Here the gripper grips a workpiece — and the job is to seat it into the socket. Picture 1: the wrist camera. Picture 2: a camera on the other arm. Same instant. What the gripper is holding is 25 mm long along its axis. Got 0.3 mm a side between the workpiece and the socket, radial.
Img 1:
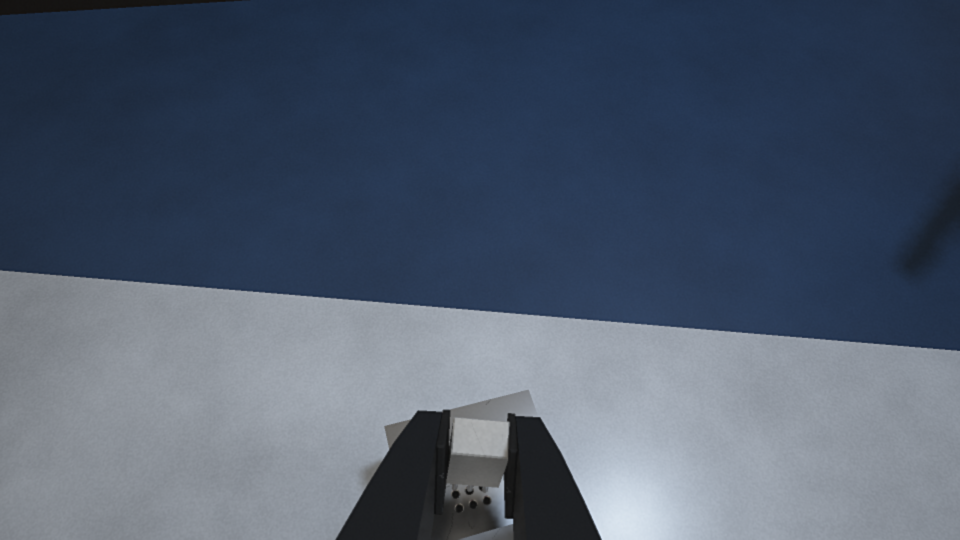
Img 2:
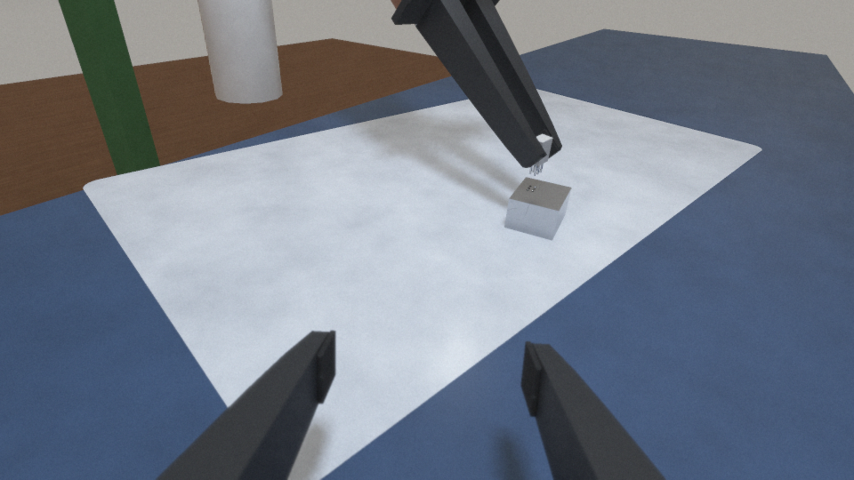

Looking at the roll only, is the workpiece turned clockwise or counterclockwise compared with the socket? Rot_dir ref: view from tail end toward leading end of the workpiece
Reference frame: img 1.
clockwise

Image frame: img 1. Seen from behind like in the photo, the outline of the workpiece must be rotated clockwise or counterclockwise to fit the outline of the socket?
counterclockwise

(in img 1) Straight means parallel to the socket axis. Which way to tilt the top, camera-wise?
Toward the camera.

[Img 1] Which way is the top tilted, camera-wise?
Away from the camera.

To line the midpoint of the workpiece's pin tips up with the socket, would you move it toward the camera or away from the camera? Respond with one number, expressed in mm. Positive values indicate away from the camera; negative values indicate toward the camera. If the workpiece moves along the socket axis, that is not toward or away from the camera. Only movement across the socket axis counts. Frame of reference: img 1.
-0.3

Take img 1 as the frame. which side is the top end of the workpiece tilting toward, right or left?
right

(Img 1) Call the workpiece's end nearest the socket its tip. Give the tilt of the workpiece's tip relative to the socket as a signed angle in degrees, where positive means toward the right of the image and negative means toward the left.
-4°
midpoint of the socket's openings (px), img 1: x=471, y=497
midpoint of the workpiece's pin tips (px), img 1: x=470, y=481
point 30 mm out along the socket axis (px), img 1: x=474, y=455
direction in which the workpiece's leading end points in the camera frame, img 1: [-0.09, 0.61, 0.79]
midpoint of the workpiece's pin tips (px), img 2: x=535, y=173
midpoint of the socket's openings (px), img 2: x=531, y=188
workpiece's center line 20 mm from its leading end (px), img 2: x=541, y=145
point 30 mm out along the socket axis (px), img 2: x=539, y=146
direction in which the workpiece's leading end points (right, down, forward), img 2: [-0.04, 0.80, 0.59]
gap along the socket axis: 11.4 mm
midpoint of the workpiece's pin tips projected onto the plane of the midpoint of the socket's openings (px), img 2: x=532, y=188
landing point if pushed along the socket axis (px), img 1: x=469, y=495
